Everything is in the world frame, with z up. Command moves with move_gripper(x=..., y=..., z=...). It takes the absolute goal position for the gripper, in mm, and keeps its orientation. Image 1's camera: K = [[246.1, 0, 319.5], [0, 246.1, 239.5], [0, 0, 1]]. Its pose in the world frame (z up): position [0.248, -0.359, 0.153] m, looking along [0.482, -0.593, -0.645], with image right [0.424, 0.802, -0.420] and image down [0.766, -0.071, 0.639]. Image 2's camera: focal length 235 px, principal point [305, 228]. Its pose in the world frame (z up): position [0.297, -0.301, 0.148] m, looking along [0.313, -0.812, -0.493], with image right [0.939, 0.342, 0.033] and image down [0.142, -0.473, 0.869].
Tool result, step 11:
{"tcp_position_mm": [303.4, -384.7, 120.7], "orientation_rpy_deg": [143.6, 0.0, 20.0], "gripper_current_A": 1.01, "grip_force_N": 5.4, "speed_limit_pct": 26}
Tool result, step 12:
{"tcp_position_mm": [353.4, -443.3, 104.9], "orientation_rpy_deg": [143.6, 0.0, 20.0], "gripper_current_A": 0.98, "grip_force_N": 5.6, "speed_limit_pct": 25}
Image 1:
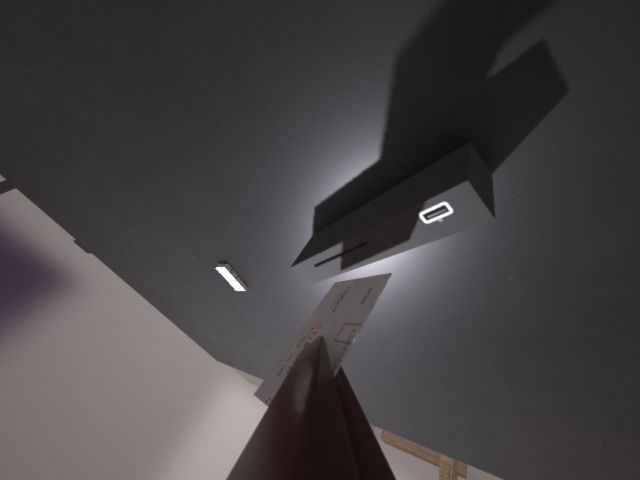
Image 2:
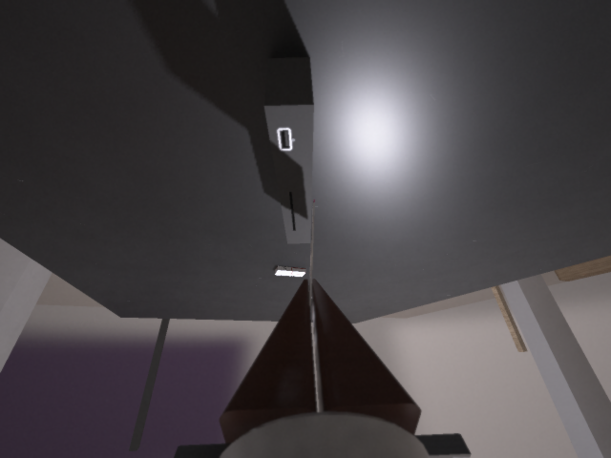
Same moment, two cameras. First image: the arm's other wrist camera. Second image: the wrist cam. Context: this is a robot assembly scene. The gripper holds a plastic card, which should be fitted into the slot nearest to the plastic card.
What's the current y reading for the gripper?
-443.3
